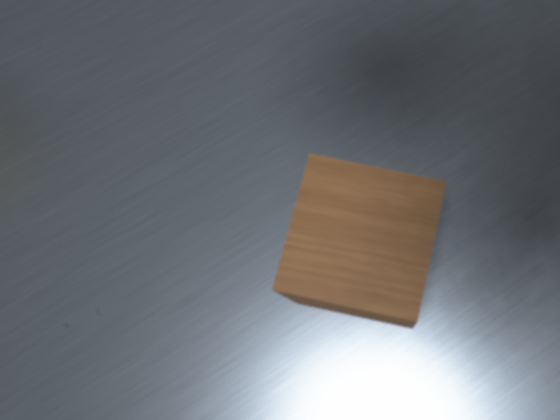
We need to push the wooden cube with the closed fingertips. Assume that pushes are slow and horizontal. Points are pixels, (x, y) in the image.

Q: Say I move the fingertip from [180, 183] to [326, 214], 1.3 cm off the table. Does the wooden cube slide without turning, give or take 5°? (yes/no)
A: no
